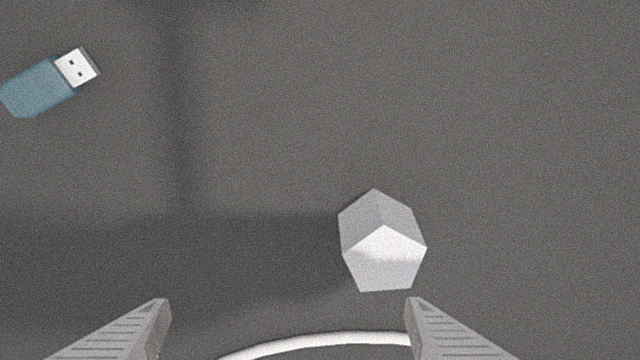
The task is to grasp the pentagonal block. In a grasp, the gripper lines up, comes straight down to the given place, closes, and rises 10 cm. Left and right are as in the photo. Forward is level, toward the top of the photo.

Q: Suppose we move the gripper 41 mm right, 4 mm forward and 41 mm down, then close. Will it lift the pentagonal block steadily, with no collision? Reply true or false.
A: true

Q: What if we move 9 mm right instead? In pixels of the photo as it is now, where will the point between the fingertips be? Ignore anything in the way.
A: (311, 307)

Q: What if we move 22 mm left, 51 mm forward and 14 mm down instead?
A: (227, 178)

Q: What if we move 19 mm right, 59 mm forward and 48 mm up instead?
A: (347, 263)

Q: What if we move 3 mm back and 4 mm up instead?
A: (287, 319)
